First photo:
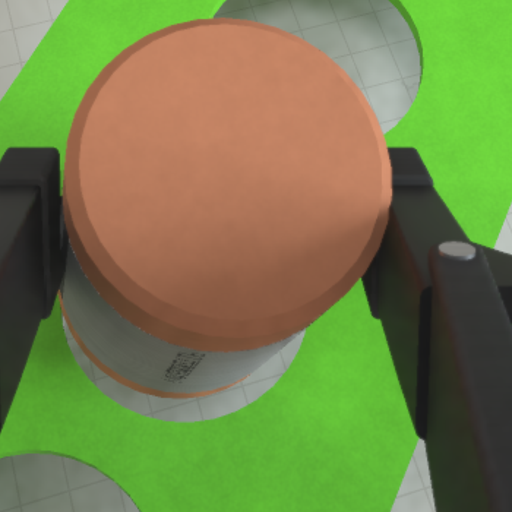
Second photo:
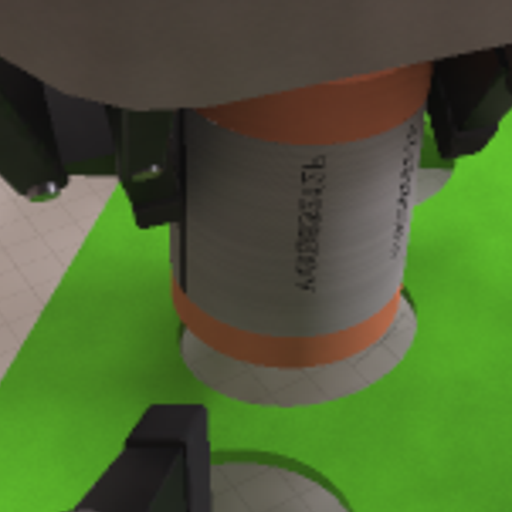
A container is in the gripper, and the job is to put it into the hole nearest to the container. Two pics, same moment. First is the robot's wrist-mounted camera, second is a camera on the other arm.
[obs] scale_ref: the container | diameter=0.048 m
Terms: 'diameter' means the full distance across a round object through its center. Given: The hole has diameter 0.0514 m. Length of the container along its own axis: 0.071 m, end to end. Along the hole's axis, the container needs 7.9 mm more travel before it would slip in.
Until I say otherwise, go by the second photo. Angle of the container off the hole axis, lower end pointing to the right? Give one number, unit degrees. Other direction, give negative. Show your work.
Lower end at [286, 292]
50 mm back along its center line: [298, 99]
If it were straight, that would be at [260, 90]
The difference has a component of 36.2 px to the right
At about 5.36 px/mm, that's 36.2 / 5.36 = 6.8 mm
Its top leans asin(6.8 / 50) = 8° that way, so its lower end points to the left
Final answer: -8

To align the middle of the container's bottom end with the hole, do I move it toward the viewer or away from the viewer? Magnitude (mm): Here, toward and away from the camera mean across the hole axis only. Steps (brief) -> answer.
The second photo: lower end at [286, 292], hole at [298, 322]
The first photo: lower end at [177, 273], hole at [185, 291]
Let g be the gap along the axis, d the offset away from the second photo's camera, and s the offset to the right in the second photo
s ≈ -1.7 mm
In the second photo it looks 6.6 mm out along the axis: 0.76 g + 0.65 d = 6.6
In the first photo it looks 3.5 mm out along the axis: 0.29 g + 0.94 d - 0.17 s = 3.5
Solving: g = 7.8 mm, d = 1.0 mm
Final answer: 1.0 mm toward

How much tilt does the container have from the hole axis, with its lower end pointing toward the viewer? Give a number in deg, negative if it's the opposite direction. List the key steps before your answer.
If it were straight, the container would be seen about 51° from end-on
It's seen about 47° from end-on
Its top leans 51 - 47 = 4° toward the viewer, so its lower end points away from the viewer
Final answer: -4
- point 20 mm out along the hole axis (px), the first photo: [185, 259]
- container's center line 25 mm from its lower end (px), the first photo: [193, 242]
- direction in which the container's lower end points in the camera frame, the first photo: [-0.15, 0.43, 0.89]
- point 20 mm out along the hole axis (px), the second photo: [289, 250]
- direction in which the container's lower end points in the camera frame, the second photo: [-0.12, 0.75, 0.65]
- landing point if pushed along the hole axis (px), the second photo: [290, 321]
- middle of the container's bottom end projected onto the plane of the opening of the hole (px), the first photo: [178, 285]

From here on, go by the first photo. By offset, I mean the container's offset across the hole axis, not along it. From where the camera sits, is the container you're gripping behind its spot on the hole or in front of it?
Behind

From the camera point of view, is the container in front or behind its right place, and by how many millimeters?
Behind, 1.2 mm

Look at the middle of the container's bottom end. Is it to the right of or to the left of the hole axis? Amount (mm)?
1.5 mm left
